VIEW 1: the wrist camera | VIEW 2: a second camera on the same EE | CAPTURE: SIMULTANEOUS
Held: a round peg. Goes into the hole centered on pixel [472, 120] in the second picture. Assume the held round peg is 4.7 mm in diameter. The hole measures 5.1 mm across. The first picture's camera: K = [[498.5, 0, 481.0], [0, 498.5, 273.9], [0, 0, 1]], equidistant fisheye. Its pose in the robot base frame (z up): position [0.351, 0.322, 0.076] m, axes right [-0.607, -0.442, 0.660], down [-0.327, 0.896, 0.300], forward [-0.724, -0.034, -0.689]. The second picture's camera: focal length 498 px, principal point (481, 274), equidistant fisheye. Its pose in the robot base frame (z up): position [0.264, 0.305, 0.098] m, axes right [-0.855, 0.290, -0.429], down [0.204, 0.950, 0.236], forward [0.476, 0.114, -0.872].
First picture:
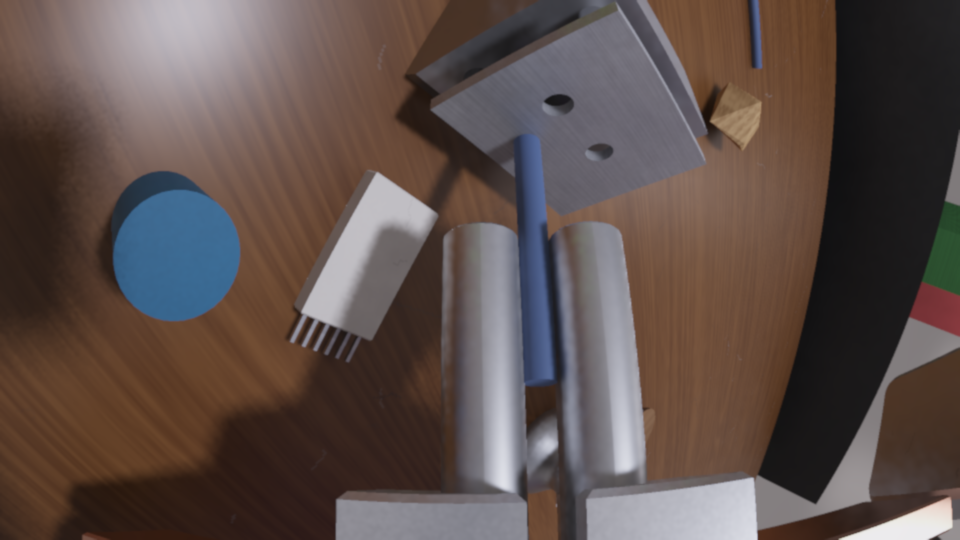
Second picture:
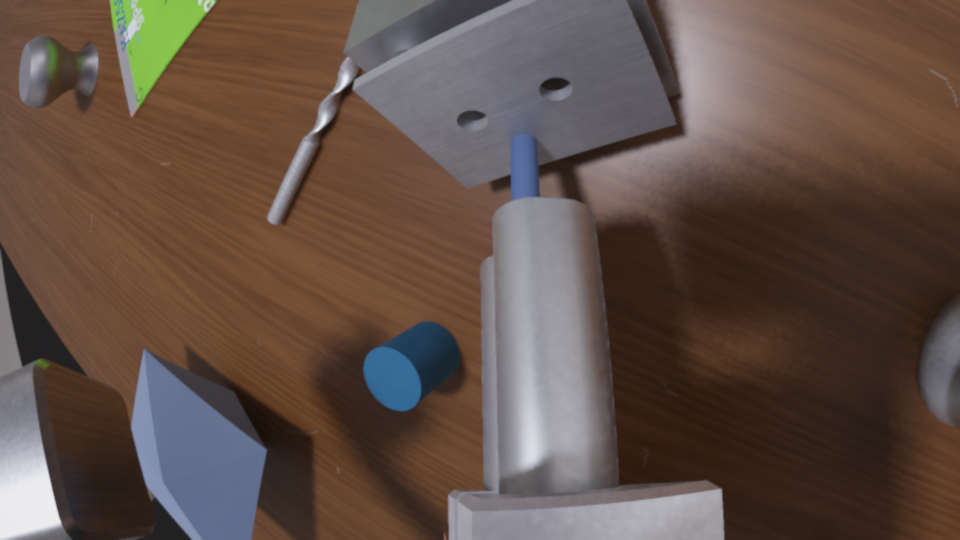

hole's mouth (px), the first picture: (558, 105)
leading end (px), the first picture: (526, 142)
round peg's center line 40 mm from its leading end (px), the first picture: (539, 371)
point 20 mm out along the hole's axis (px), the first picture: (572, 210)
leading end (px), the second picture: (523, 142)
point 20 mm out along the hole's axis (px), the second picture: (470, 226)
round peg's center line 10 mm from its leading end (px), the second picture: (525, 190)
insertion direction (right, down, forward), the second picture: [0.01, -0.91, 0.40]
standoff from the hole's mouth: 0.2 mm
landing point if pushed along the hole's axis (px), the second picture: (523, 141)
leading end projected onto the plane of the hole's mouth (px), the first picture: (526, 141)
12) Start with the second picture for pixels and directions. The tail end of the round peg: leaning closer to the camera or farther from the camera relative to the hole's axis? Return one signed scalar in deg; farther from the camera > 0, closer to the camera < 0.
0
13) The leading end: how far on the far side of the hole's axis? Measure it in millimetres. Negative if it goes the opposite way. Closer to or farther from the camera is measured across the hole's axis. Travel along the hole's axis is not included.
+5.8
